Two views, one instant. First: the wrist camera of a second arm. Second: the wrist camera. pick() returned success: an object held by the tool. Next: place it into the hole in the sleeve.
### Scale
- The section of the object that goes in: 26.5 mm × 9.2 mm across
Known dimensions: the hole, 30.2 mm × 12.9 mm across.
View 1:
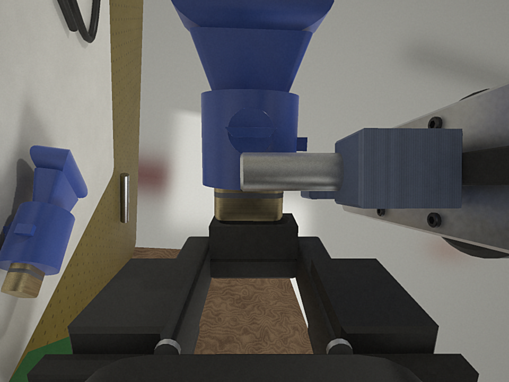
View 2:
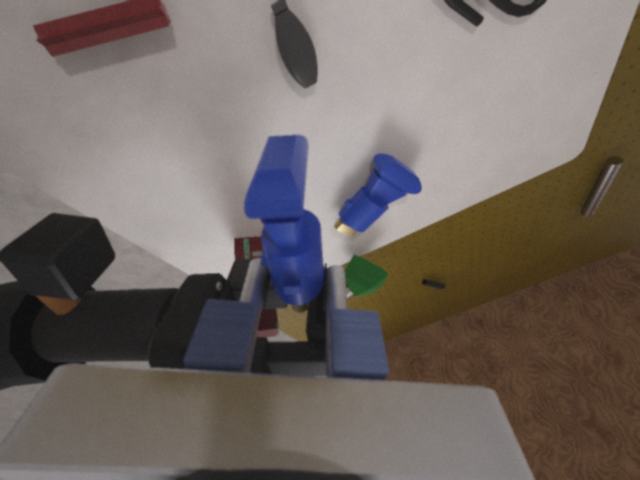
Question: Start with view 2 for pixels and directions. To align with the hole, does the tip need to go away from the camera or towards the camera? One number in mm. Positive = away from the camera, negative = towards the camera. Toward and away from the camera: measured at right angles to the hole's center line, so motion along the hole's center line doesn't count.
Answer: -4
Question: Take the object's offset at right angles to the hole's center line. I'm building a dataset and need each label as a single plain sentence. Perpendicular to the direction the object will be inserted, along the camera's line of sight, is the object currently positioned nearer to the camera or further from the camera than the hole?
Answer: It is positioned further from the camera.
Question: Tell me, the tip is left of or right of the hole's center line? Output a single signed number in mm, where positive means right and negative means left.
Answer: -13
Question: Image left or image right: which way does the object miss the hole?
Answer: Image left
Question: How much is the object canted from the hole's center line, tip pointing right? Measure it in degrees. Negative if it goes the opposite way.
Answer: -1.1
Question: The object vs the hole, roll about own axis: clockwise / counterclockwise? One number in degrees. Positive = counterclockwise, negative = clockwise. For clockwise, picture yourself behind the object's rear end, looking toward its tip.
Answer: 2.2
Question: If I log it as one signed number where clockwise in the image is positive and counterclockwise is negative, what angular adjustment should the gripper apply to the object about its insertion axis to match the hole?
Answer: 2.2°
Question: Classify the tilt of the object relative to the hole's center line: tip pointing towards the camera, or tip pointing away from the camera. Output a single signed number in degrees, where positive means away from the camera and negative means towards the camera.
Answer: 1.2
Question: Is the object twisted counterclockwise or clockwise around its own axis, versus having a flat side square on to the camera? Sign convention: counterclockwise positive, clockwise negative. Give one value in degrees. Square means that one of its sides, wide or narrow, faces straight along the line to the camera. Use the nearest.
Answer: -10.2
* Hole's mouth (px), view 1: (253, 219)
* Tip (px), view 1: (248, 217)
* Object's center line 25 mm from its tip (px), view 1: (249, 153)
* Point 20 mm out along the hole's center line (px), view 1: (253, 174)
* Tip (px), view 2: (301, 293)
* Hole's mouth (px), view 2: (325, 301)
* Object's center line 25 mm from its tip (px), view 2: (296, 261)
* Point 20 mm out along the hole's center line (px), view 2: (322, 277)
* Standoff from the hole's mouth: 5 mm
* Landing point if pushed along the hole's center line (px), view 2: (302, 298)
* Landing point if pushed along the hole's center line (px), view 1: (248, 229)
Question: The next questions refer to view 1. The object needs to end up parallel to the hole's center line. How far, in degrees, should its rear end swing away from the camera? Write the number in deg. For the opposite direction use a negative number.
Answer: -1.3
